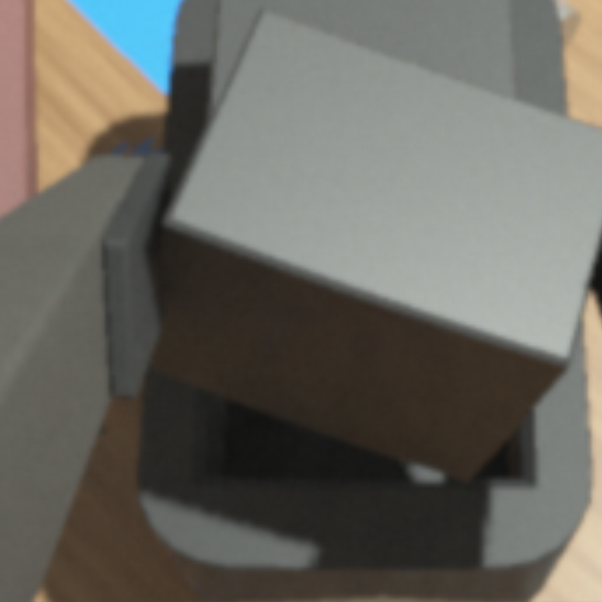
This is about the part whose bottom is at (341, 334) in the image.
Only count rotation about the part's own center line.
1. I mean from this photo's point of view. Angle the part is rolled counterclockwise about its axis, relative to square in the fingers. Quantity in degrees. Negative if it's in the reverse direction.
-18
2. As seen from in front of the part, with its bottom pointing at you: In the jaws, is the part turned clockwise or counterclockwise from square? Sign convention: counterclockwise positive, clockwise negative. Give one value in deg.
18
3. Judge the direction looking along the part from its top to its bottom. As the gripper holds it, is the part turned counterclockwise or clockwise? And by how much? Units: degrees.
clockwise, 18°
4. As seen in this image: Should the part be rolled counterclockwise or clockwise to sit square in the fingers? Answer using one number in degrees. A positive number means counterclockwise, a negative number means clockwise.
18
